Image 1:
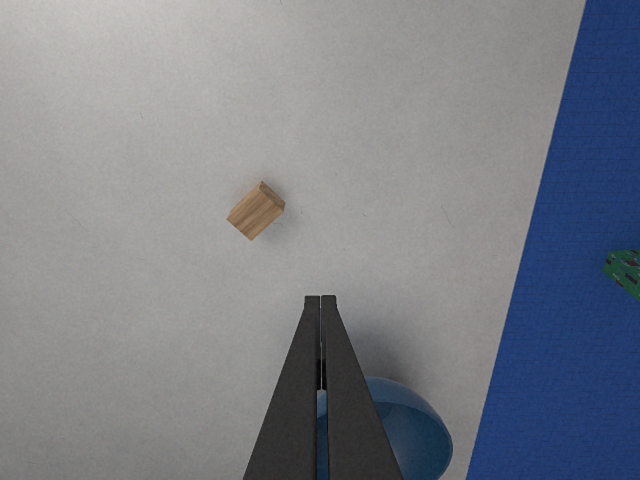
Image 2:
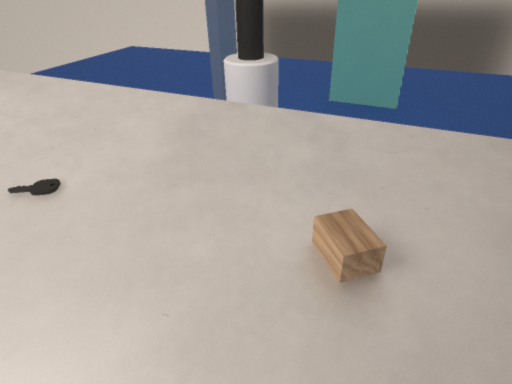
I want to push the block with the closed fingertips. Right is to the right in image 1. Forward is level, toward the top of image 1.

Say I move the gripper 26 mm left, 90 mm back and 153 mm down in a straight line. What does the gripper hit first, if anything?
Nothing
